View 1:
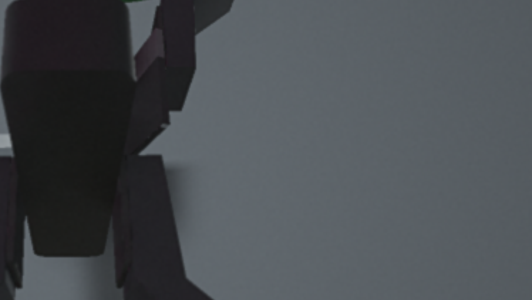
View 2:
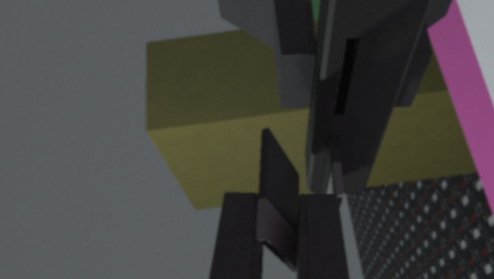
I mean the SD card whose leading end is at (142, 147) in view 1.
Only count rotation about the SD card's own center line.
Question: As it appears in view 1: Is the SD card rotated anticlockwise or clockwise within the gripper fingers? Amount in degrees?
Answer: 22 deg clockwise
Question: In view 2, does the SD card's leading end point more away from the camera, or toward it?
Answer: away
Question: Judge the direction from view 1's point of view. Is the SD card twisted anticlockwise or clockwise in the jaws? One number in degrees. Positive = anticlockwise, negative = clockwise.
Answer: -22
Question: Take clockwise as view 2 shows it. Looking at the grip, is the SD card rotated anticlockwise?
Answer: yes
